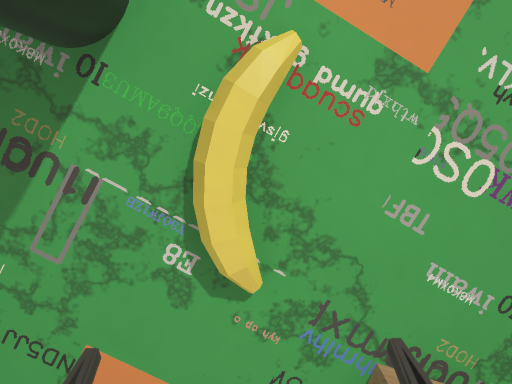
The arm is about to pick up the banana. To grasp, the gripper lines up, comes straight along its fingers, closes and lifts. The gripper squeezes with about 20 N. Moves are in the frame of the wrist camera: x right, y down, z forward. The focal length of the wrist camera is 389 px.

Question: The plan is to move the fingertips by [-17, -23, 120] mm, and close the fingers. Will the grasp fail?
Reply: No

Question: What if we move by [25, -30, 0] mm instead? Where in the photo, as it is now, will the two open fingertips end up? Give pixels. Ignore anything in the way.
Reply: [188, 244] and [473, 237]

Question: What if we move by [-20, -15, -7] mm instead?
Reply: [13, 307] and [321, 298]

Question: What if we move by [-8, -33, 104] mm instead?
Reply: [161, 213] and [308, 210]
